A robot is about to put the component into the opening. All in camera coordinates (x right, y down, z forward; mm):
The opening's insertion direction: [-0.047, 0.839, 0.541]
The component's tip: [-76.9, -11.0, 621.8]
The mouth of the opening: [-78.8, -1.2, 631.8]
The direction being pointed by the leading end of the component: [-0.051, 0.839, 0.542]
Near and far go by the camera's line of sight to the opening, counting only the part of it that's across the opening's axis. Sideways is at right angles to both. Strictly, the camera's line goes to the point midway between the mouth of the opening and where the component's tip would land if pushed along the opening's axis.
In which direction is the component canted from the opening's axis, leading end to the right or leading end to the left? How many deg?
0°
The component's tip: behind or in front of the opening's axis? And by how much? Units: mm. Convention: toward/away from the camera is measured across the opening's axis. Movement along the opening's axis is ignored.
in front, 3.3 mm
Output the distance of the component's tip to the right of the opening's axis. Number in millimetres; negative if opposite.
0.8
